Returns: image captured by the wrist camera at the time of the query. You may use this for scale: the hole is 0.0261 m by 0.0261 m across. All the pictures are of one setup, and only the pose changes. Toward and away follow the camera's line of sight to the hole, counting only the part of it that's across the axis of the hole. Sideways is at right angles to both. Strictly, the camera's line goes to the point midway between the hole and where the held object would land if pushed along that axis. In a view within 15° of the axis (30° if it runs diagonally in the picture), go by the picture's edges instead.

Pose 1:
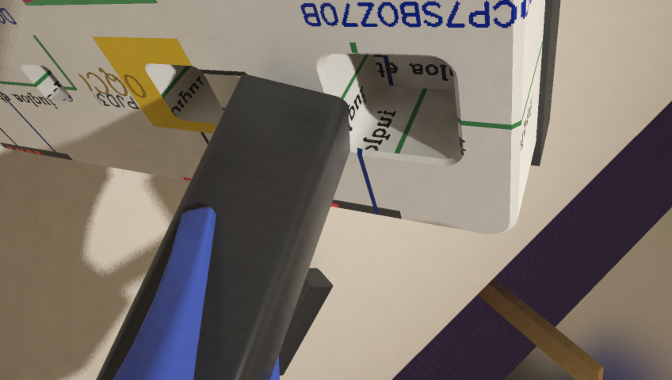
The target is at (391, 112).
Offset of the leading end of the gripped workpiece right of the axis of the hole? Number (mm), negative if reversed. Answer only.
-16.4

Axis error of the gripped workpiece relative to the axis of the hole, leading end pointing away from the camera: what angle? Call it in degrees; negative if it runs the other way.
-10

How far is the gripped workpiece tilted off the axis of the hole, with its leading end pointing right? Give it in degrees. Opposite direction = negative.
-8

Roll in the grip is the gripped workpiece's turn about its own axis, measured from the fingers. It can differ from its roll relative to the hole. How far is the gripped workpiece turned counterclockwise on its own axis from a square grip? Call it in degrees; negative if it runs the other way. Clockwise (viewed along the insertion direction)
-16

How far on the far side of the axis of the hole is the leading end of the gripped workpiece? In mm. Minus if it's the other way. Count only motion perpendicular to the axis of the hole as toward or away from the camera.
11.8
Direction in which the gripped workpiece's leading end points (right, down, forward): [0.31, -0.88, 0.37]

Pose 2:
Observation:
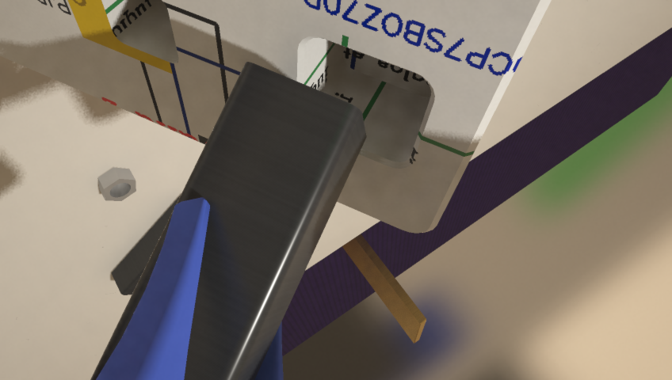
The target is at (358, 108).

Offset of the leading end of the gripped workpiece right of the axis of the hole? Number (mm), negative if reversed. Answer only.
-8.5

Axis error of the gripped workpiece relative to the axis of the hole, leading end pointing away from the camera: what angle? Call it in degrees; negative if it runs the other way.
-27

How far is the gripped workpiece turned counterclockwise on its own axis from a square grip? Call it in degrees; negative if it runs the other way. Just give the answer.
-24

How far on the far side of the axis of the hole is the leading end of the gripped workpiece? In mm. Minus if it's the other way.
-0.6
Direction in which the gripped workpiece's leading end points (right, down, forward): [0.42, -0.90, 0.08]

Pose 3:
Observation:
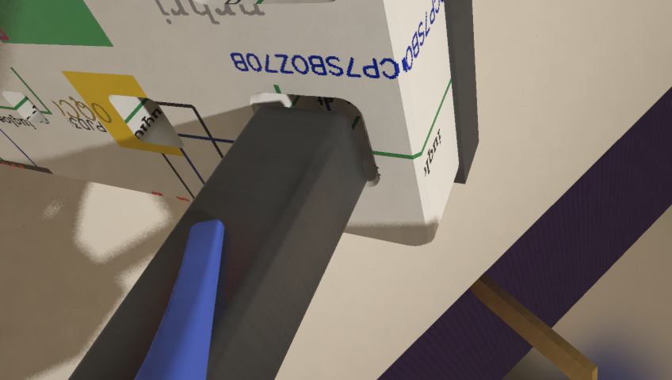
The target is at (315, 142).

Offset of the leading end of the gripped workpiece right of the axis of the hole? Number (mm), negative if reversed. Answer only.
0.0

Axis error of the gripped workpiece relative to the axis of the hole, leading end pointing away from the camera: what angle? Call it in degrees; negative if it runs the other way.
0

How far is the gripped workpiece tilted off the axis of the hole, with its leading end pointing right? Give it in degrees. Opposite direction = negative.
0

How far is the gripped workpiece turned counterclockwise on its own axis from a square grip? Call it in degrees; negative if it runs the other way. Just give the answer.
0

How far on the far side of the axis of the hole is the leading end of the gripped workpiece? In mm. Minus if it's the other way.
0.0
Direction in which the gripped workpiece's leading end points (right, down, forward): [0.38, -0.75, 0.54]

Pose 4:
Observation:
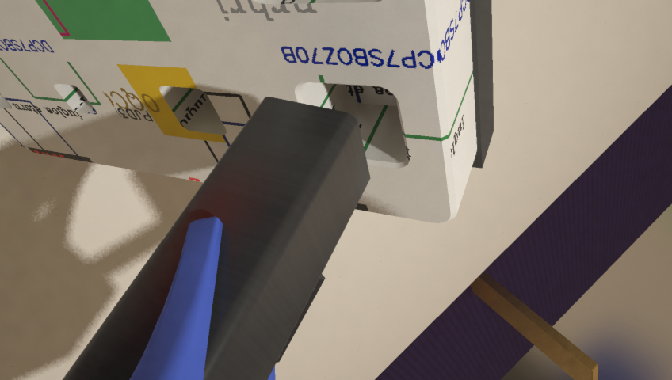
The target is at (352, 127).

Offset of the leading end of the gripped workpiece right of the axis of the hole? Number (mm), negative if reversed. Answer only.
-5.7

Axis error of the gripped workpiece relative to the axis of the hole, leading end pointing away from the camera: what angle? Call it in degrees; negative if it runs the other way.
-4

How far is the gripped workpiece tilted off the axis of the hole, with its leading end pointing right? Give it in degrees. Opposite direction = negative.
1

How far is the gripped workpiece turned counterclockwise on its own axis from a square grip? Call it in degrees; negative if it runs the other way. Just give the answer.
-5

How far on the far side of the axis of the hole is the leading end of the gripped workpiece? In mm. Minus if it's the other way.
-9.4
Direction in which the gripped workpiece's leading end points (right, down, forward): [0.42, -0.77, 0.48]

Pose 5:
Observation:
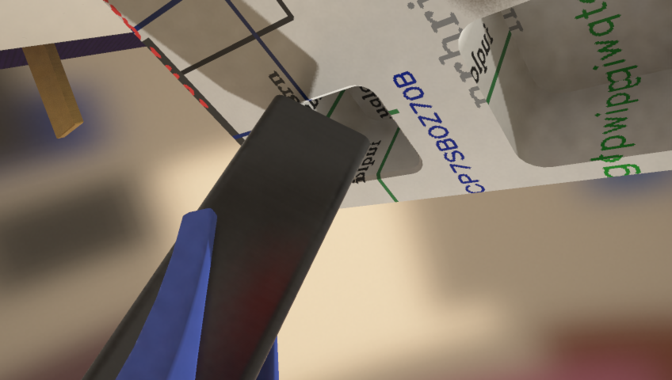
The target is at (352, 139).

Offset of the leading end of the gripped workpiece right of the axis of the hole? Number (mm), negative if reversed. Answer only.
-7.4

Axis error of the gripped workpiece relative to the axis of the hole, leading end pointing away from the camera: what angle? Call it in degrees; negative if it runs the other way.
0

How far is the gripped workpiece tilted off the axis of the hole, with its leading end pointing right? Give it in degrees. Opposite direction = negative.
0

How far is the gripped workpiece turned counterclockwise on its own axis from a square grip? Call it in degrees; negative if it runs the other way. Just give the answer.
-30

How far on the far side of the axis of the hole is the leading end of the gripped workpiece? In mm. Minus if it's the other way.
-0.7
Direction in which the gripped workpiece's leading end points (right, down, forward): [0.38, -0.75, 0.54]

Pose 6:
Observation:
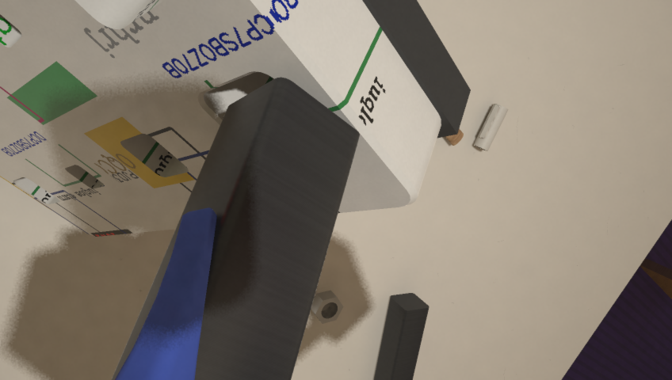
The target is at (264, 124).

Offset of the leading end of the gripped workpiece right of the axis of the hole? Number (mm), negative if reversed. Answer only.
5.3

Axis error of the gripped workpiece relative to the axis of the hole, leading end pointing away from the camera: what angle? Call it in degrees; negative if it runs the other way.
-4

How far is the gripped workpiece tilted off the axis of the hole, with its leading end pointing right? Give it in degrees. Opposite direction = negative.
-8

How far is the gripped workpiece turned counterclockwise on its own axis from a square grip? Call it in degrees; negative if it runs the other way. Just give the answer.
30

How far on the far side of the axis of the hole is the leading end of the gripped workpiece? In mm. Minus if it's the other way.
-12.1
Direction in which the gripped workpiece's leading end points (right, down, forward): [0.25, -0.87, 0.42]

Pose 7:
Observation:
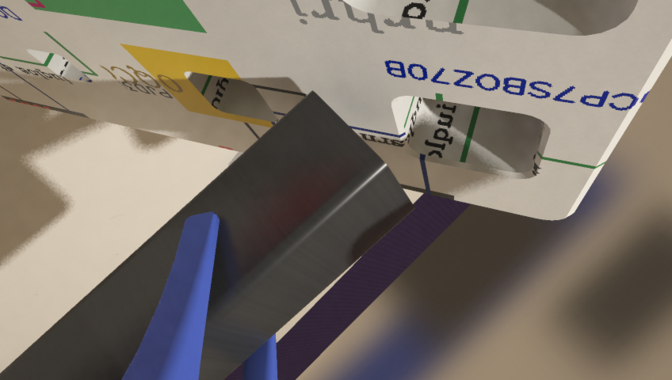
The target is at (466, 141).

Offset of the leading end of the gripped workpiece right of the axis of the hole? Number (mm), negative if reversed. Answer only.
-18.0

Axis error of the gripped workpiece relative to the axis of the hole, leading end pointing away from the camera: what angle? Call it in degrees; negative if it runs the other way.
-13

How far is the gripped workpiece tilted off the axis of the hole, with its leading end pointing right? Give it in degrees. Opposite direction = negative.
31

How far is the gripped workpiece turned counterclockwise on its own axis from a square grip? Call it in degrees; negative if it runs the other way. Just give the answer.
-11

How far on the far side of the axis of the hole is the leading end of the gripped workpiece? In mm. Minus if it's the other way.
-2.2
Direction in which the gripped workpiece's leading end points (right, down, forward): [0.74, -0.67, -0.02]
